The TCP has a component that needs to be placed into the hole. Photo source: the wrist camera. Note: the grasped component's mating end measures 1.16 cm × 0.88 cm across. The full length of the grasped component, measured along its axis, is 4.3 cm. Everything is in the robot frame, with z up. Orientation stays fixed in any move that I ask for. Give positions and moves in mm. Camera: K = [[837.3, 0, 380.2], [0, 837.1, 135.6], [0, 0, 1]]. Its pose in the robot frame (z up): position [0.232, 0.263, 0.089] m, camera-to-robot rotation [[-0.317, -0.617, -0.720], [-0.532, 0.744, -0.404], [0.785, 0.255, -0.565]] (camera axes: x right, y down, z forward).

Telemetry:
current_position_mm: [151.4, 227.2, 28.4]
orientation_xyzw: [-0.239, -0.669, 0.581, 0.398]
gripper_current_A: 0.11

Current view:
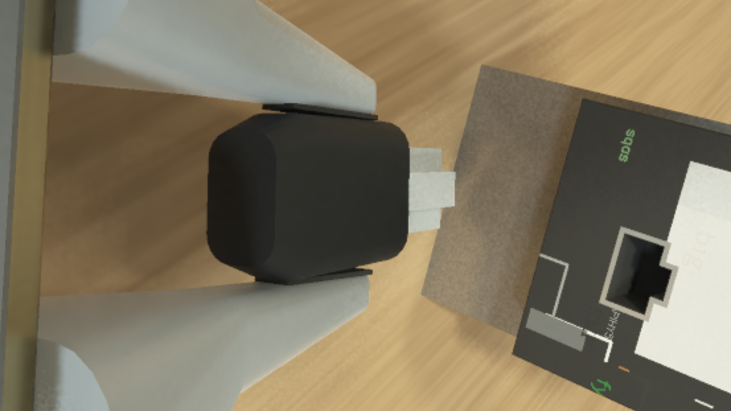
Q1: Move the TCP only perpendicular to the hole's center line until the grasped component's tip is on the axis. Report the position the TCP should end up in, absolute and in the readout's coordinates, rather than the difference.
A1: [146.9, 233.4, 51.7]
